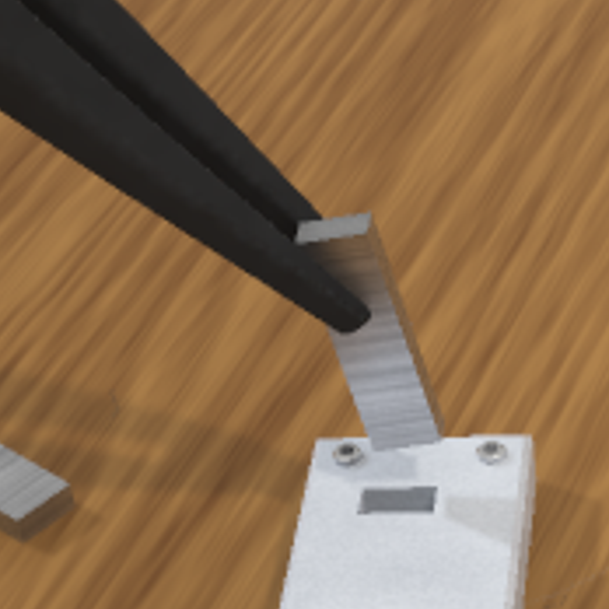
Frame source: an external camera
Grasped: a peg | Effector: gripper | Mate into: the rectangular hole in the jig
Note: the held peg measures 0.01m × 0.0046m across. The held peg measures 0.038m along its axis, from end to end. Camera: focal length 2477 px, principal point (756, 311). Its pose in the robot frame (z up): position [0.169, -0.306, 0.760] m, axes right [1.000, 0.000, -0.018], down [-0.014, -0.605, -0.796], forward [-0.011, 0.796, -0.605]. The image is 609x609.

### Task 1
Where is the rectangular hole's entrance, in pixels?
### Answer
(397, 500)
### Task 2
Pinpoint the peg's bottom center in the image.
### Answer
(409, 436)
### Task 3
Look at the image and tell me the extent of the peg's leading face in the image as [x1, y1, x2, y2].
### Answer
[373, 420, 444, 452]
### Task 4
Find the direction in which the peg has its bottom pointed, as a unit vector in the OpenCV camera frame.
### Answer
[0.18, 0.76, 0.62]
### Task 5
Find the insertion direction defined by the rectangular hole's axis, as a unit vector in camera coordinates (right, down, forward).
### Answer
[0.02, 0.80, 0.60]
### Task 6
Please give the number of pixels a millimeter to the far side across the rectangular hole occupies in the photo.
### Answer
4.6
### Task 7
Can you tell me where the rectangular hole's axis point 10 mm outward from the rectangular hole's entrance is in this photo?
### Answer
(390, 447)
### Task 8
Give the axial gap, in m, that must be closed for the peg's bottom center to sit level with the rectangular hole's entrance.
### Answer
0.009 m
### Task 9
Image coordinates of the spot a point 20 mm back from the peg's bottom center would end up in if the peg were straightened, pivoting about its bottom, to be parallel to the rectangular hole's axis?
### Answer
(394, 325)
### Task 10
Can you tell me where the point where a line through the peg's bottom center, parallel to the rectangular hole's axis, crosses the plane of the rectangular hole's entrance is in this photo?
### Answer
(415, 484)
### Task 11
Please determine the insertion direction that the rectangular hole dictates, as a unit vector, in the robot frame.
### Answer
[0.00, 0.00, -1.00]
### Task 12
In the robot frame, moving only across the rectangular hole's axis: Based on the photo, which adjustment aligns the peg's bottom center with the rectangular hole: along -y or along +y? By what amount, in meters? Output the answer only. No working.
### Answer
0.003 m -y
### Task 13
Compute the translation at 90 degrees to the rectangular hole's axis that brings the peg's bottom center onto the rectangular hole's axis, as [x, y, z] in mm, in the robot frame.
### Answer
[-2.3, -3.4, 0.0]
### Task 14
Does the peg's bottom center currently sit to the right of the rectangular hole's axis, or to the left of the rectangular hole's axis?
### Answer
right
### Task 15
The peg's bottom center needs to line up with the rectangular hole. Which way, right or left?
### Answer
left
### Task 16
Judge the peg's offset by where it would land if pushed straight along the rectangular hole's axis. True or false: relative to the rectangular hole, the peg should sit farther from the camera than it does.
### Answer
False
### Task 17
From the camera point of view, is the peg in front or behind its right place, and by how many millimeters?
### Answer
Behind, 3 mm
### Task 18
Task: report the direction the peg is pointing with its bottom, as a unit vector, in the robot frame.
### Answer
[0.16, 0.04, -0.99]
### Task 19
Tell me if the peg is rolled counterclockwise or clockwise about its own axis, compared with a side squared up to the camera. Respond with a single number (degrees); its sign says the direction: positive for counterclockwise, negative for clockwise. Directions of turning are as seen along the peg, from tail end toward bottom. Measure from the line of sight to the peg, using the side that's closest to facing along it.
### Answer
-19
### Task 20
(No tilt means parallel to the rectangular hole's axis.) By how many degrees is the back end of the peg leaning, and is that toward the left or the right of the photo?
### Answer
10°, toward the left.
